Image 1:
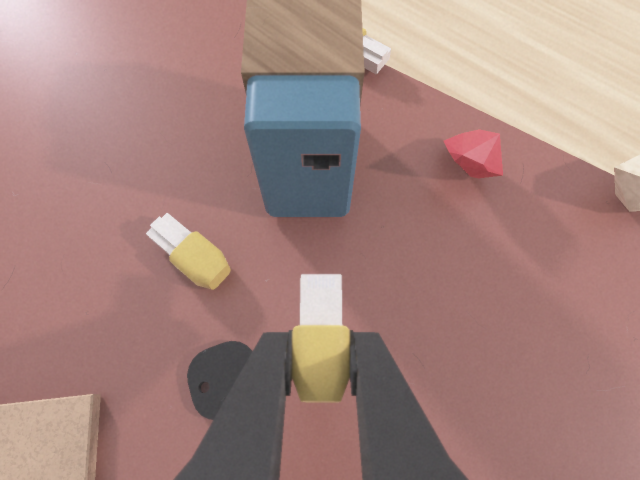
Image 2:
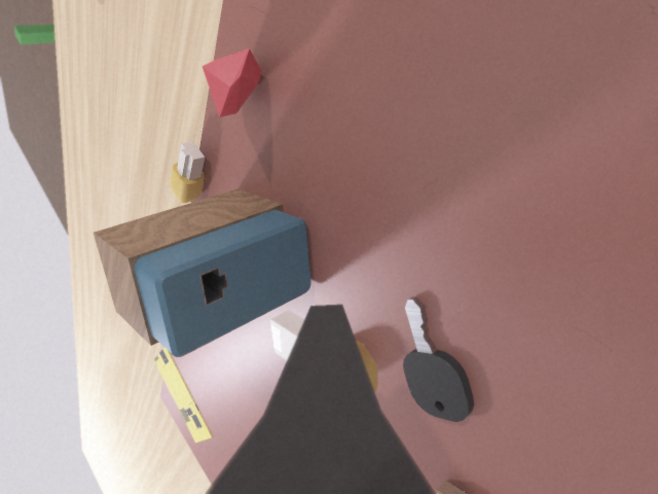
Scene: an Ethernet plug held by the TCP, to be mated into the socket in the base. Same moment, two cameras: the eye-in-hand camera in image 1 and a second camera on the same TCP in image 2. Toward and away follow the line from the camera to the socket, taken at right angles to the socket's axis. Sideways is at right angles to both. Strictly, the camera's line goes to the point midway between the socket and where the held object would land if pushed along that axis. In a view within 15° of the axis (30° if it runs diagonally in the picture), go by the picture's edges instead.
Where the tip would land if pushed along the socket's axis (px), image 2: (212,286)
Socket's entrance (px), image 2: (212,286)
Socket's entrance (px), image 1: (321,160)
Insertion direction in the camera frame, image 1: [0.00, -0.93, 0.37]
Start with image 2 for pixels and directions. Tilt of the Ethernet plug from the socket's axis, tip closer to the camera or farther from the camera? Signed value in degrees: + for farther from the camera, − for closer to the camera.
0
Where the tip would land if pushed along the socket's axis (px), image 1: (321,160)
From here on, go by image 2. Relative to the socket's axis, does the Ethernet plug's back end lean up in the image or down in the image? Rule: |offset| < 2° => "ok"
ok
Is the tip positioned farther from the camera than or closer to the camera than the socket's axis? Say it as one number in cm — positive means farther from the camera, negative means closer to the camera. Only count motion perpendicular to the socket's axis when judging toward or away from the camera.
0.00
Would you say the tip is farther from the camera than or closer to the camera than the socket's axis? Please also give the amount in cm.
0.00 cm
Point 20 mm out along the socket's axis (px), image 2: (244,306)
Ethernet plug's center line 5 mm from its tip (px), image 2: (291,337)
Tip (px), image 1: (321,277)
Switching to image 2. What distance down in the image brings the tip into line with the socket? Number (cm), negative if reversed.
0.00
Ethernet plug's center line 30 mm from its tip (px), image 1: (320,385)
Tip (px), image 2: (280,330)
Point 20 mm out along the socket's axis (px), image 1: (321,216)
